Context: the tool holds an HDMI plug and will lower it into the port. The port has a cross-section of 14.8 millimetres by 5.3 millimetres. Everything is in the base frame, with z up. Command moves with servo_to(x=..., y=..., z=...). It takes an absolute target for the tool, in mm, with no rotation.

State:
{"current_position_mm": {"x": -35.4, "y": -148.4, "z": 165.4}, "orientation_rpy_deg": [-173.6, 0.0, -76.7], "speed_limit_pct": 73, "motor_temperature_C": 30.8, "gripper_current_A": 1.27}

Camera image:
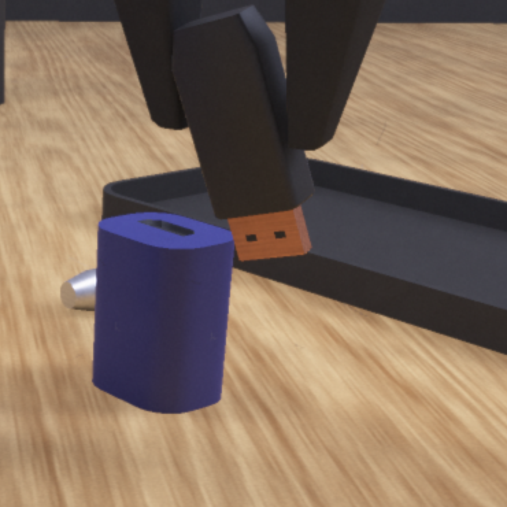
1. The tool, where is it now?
{"x": -35.4, "y": -148.4, "z": 165.4}
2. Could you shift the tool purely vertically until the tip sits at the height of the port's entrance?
servo_to(x=-35.4, y=-148.4, z=161.2)
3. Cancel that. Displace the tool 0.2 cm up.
servo_to(x=-35.4, y=-148.4, z=167.4)
